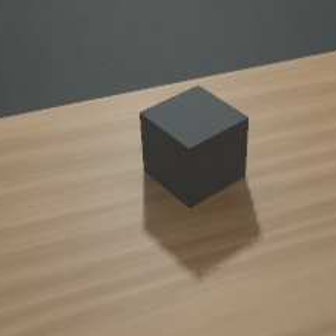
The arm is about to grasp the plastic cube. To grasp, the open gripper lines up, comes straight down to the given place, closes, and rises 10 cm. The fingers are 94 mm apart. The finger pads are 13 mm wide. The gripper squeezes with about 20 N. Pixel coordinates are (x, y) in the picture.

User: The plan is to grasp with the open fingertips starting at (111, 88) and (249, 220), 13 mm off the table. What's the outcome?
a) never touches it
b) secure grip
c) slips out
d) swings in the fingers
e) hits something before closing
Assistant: b
